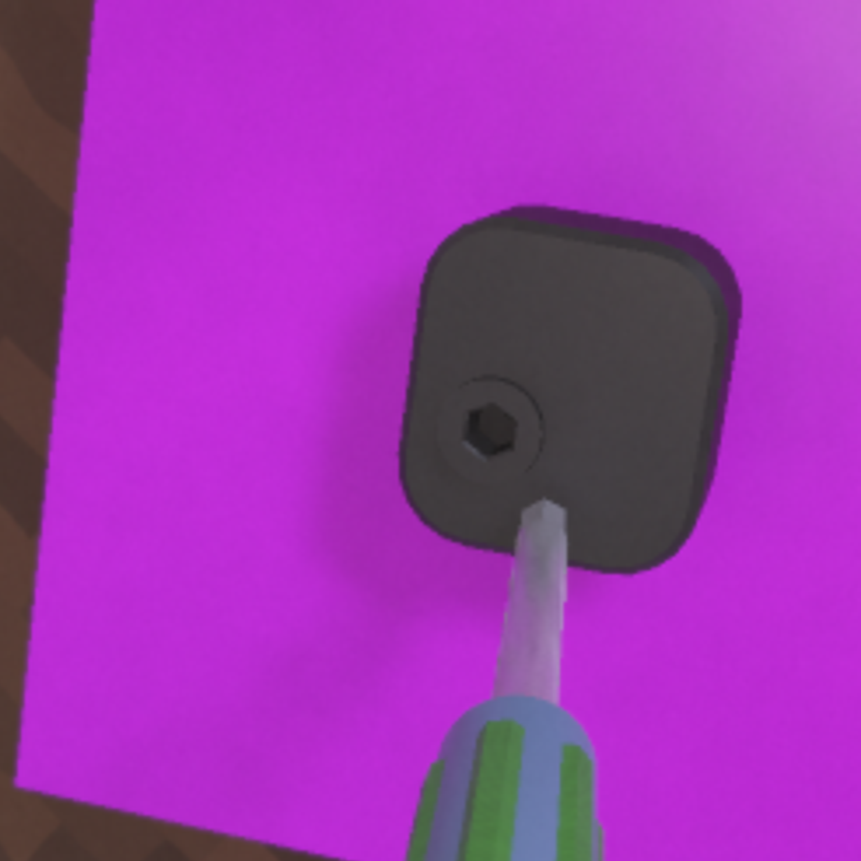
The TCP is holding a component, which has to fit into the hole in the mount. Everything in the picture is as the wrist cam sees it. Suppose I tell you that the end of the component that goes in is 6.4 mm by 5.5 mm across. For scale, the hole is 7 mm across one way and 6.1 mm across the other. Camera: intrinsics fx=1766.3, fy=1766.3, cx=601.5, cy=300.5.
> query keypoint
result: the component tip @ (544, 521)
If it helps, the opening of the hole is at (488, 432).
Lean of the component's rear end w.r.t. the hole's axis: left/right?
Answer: Right

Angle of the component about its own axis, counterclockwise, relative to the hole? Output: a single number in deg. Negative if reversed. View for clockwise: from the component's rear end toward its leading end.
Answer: 8

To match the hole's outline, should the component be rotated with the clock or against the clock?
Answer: with

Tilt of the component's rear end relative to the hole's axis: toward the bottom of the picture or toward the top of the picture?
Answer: Down

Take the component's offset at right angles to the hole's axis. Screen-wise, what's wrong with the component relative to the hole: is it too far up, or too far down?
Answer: It's too far down on the screen.

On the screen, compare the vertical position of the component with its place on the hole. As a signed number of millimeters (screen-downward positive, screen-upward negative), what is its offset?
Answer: +11 mm

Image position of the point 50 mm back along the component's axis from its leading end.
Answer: (528, 664)

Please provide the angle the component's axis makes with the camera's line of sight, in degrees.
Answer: 17 degrees

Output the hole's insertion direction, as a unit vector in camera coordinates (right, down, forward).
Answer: [0.16, -0.13, 0.98]

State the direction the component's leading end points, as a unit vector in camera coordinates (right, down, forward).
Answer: [0.00, -0.16, 0.99]

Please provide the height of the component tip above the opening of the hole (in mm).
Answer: 1 mm

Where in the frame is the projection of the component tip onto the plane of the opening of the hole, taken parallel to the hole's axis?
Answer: (545, 520)

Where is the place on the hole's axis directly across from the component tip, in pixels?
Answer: (487, 433)

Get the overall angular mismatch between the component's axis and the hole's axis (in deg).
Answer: 9 degrees
